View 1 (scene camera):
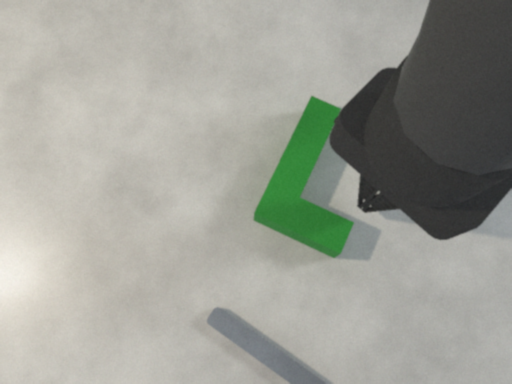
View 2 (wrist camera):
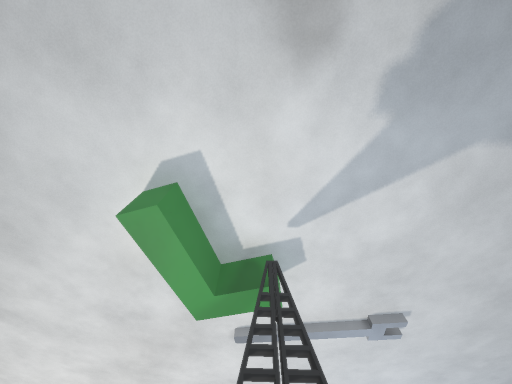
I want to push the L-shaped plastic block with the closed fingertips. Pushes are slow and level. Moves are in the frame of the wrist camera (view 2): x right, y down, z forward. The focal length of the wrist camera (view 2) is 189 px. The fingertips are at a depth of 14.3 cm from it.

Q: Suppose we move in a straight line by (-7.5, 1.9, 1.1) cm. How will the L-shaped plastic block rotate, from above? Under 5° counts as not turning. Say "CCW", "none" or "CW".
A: none
